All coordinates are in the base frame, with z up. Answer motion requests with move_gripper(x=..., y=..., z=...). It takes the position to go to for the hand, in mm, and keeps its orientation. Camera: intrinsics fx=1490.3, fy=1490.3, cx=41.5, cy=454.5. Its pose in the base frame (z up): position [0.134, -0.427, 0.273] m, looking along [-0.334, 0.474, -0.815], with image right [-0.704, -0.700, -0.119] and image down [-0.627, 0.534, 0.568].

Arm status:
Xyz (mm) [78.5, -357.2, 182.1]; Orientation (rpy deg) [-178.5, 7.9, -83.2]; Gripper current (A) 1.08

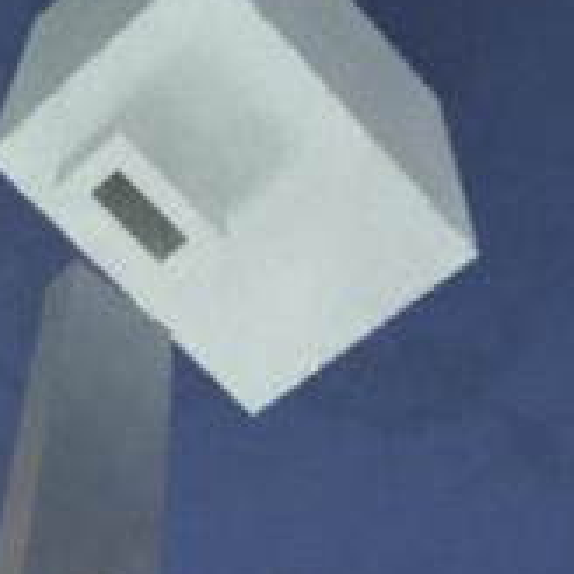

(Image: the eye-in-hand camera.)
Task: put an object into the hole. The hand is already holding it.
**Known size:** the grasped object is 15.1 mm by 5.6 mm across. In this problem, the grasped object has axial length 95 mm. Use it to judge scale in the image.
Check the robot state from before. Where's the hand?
[78.5, -357.2, 182.1]
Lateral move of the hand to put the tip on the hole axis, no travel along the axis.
move_gripper(x=71.8, y=-352.0, z=182.1)
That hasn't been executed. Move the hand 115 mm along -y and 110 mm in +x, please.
move_gripper(x=188.5, y=-472.2, z=182.1)
